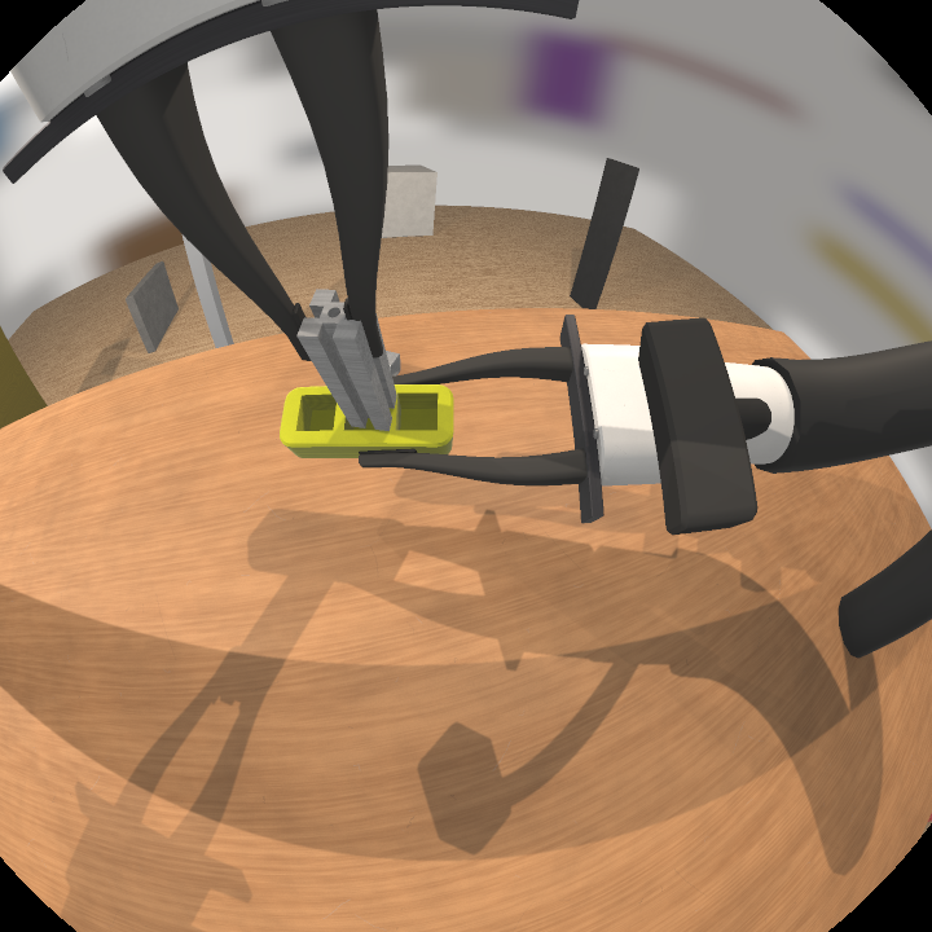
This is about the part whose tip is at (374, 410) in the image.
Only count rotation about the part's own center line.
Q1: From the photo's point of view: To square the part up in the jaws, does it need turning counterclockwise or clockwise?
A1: Counterclockwise
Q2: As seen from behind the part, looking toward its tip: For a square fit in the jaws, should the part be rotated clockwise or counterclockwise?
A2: Counterclockwise
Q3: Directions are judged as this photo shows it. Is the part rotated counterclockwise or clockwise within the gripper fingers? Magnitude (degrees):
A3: 8° clockwise
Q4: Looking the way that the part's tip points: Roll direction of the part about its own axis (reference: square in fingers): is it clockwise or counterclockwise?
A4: Clockwise
